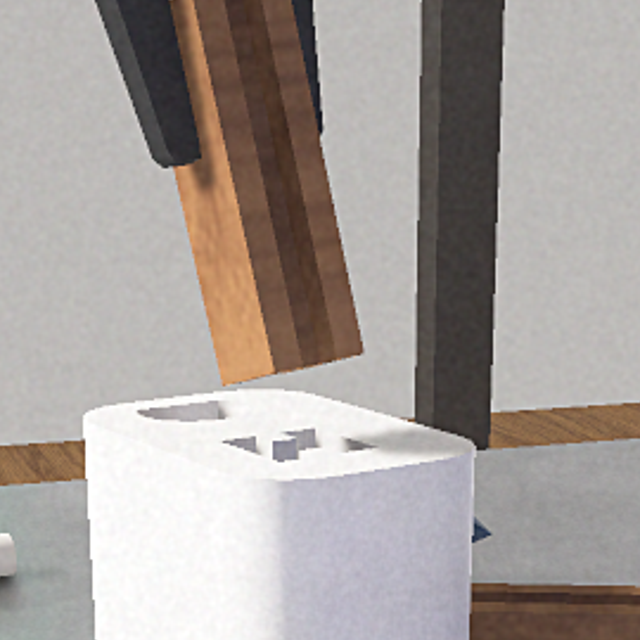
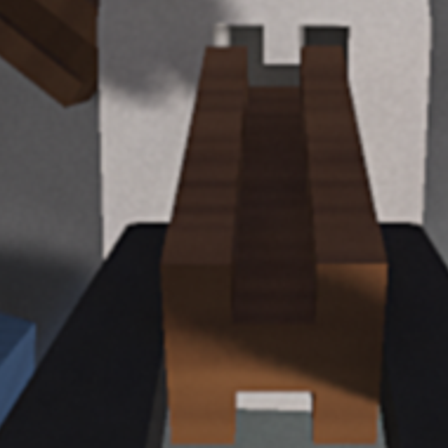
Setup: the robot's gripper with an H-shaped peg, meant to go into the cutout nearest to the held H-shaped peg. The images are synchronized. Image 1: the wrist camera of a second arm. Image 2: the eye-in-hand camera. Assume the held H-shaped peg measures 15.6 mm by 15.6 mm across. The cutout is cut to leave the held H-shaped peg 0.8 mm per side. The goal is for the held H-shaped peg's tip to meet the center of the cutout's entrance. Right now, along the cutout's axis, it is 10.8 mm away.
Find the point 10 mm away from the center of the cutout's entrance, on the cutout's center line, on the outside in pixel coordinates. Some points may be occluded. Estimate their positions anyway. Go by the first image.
[297, 376]
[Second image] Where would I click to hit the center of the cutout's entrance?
[280, 93]
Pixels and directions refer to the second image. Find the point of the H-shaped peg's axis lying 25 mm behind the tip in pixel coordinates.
[273, 200]
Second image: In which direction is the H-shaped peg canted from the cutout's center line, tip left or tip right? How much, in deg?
4.2° left
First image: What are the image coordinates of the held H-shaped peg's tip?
[292, 370]
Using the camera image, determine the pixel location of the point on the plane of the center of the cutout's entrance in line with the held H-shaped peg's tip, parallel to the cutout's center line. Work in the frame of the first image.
[293, 442]
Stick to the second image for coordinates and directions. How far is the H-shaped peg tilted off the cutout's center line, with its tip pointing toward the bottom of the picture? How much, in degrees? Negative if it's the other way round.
-15.5
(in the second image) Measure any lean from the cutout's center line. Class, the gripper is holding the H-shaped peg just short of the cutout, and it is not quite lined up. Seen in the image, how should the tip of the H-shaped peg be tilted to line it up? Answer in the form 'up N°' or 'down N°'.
down 15.5°
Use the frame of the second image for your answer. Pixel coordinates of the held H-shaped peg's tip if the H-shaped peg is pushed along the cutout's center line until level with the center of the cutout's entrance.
[280, 103]
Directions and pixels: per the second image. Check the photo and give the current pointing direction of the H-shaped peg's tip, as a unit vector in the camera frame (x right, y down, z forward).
[0.00, -0.47, 0.88]
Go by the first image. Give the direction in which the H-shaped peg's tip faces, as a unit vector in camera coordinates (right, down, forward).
[0.21, 0.95, 0.21]
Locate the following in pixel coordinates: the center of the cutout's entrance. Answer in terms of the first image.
[297, 444]
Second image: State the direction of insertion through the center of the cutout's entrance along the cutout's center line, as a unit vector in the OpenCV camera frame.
[0.08, -0.22, 0.97]
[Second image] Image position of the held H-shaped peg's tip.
[273, 110]
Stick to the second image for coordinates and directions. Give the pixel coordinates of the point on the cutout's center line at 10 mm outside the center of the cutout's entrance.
[274, 99]
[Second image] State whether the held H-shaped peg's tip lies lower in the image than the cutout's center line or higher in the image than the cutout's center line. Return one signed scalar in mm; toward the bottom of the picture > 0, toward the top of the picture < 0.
1.2
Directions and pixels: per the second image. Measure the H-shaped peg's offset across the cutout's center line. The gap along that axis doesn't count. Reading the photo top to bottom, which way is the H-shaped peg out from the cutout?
Toward the bottom
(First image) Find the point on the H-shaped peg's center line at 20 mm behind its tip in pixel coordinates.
[262, 231]
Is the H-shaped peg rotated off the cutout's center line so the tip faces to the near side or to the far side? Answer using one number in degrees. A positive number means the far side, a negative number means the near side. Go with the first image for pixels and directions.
-10.9
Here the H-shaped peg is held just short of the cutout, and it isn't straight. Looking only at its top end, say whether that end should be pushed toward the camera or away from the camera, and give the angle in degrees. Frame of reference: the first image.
Toward the camera, 10.9°
